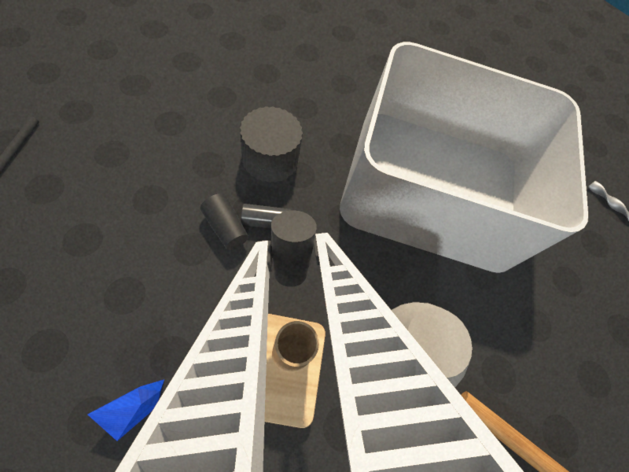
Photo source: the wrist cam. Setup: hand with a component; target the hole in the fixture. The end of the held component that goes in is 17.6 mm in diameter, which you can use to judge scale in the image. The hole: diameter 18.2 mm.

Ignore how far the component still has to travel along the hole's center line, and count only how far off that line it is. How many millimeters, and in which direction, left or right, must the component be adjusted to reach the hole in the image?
5 mm, right

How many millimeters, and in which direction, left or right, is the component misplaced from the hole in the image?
5 mm, left

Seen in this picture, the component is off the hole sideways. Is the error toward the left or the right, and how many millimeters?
Toward the left, 5 mm

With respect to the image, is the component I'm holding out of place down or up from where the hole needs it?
up

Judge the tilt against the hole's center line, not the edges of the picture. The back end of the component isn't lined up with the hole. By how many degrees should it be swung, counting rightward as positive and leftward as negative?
+3°

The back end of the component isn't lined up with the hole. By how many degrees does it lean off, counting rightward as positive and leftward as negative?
-3°

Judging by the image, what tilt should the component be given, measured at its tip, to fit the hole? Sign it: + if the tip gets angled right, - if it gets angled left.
-3°

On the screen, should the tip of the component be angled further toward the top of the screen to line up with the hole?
Yes
